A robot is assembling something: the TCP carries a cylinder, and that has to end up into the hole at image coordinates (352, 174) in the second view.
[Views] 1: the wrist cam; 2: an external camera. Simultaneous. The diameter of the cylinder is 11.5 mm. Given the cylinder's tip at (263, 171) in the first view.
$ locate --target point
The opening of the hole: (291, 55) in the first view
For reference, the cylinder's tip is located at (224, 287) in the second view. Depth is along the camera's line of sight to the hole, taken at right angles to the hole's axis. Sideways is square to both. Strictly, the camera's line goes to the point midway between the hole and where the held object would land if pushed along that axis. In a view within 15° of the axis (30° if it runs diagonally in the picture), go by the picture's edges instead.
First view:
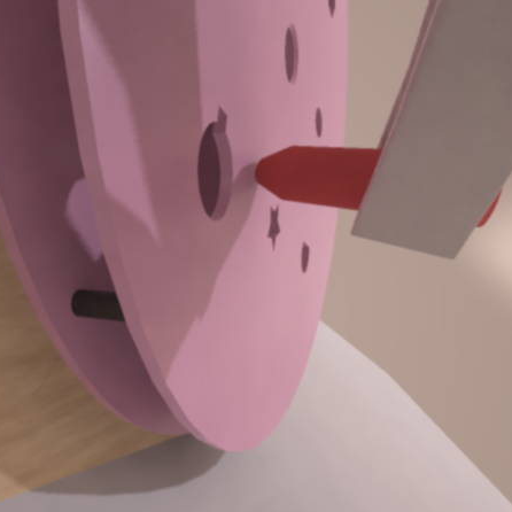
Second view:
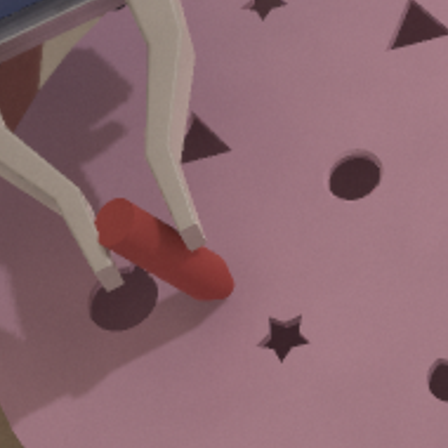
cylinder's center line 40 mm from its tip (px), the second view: (122, 226)
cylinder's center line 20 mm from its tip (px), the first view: (348, 178)
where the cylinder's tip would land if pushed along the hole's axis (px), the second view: (225, 290)
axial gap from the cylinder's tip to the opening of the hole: 1.2 mm
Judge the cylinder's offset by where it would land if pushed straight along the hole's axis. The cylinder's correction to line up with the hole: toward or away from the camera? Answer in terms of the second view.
Away
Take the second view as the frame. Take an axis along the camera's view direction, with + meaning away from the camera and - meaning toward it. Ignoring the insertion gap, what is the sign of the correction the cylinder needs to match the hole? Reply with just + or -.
+
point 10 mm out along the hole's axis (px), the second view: (343, 151)
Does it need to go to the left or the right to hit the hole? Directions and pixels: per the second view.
right
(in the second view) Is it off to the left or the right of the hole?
left
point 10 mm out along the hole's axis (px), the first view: (333, 46)
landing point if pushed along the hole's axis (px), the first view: (257, 171)
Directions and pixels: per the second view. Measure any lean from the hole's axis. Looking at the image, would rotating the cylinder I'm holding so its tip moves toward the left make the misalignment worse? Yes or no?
No
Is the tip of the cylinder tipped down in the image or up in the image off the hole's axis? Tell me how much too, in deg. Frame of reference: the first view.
up, 5°
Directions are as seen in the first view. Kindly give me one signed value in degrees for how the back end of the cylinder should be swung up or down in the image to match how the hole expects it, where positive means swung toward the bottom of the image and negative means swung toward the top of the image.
-5°
